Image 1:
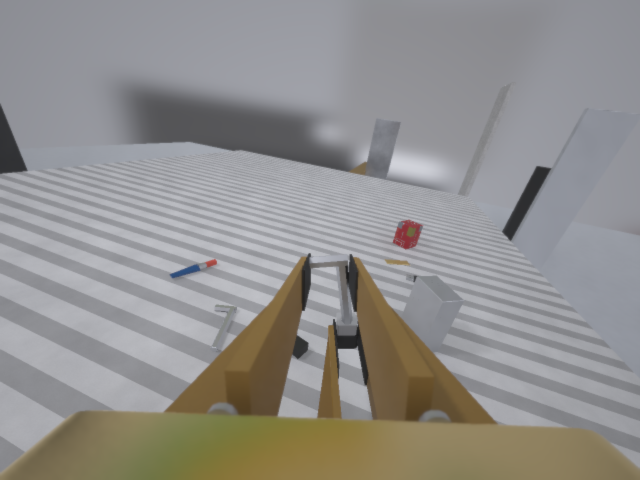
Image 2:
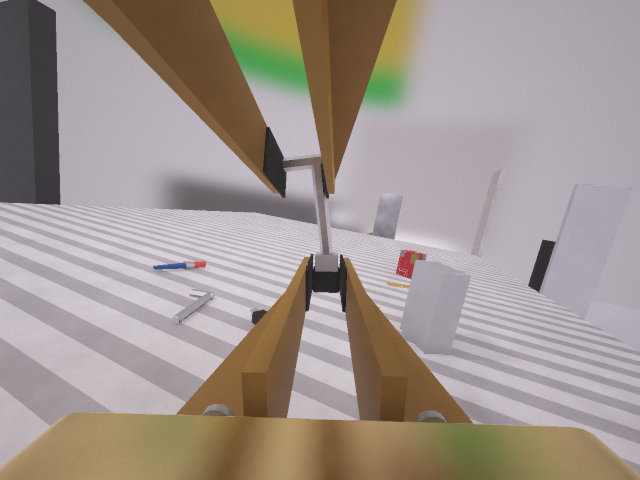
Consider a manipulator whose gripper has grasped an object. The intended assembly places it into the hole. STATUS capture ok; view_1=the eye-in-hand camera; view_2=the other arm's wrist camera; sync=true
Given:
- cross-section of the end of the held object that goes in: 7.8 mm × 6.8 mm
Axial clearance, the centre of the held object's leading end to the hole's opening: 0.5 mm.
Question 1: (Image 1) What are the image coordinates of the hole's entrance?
(346, 318)

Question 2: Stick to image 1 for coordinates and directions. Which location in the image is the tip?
(347, 321)

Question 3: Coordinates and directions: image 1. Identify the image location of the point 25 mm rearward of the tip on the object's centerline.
(344, 296)

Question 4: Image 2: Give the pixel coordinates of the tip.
(326, 253)

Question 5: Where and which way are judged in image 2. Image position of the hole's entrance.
(326, 253)

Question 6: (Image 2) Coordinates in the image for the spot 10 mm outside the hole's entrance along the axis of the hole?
(326, 238)

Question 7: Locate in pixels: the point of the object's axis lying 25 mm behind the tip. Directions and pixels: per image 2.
(322, 214)

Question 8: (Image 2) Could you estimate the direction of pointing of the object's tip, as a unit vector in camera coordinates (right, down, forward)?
[0.10, 0.96, 0.24]

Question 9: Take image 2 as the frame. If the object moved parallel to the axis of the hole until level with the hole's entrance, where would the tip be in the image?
(326, 254)

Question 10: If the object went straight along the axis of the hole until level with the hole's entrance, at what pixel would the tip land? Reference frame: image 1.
(347, 321)

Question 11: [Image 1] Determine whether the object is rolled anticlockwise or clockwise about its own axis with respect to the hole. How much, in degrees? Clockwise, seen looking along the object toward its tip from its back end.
Unclear from this view: somewhere between 27 degrees clockwise and 4 degrees anticlockwise. A closer look or another angle would help.

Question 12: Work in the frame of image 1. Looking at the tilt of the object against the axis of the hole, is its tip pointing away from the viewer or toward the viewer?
Away

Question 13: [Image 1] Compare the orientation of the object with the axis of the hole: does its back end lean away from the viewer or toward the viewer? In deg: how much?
Toward, 5 degrees

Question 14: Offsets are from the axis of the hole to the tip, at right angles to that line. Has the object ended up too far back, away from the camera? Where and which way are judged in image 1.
No

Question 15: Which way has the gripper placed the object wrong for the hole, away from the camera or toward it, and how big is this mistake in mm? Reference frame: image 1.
Toward the camera, 2.7 mm.
